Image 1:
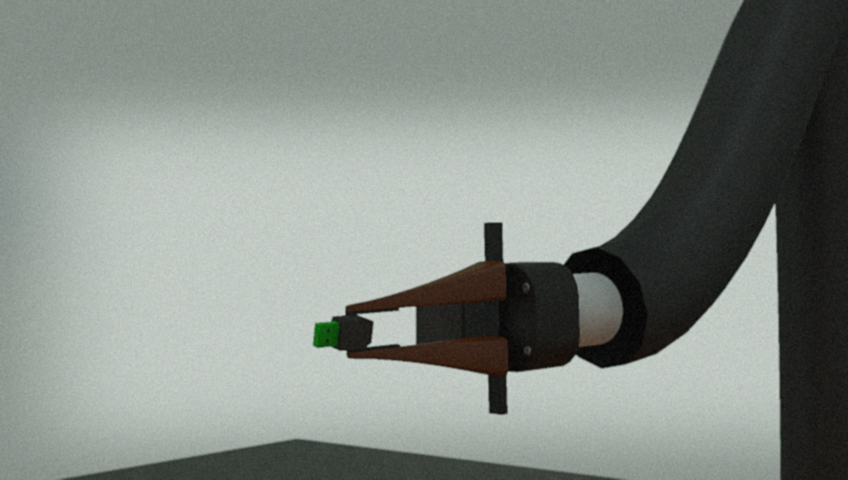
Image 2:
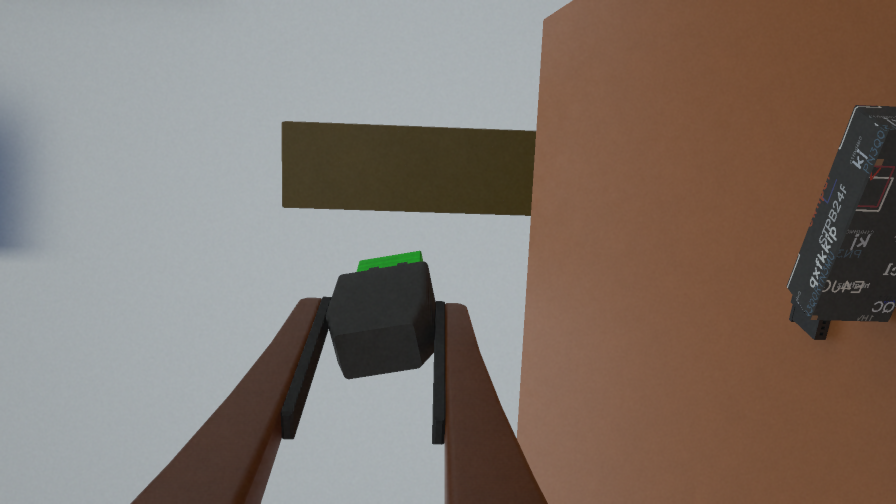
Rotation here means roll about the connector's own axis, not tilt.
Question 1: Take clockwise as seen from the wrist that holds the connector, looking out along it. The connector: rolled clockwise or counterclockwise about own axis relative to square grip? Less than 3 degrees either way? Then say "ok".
counterclockwise

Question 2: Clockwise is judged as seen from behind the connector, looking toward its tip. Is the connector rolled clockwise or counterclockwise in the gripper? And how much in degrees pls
counterclockwise, 13 degrees

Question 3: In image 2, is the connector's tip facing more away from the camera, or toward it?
away

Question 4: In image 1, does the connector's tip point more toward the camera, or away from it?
toward

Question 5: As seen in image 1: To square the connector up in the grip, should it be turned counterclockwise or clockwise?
counterclockwise
